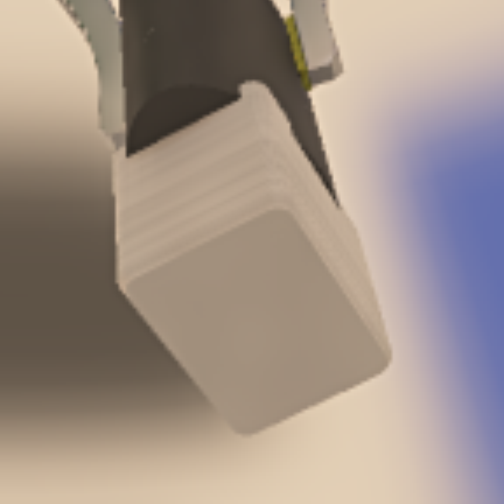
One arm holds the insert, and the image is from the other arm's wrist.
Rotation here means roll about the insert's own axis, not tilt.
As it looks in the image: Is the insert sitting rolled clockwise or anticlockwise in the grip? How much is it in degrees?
10 deg anticlockwise

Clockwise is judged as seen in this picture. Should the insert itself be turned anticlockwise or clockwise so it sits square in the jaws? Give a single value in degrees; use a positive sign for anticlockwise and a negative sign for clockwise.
-10
